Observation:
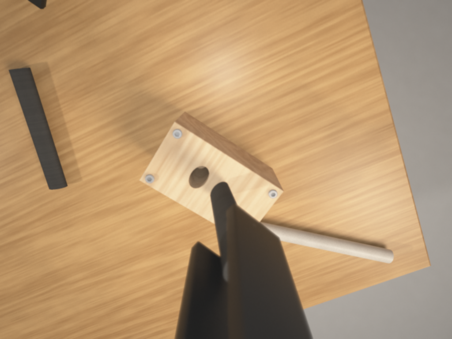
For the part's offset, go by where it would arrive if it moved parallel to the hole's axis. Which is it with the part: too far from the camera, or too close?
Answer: Too far from the camera, 6.2 mm.
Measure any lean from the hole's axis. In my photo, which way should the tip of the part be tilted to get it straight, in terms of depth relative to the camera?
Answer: Toward the camera
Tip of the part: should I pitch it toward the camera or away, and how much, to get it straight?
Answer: Toward, 8.7°
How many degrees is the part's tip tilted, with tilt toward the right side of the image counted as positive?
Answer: -4.3°
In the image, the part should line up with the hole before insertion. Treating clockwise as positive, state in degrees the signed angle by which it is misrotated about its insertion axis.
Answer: +6.7°
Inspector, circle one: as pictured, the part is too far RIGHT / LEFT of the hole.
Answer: Right
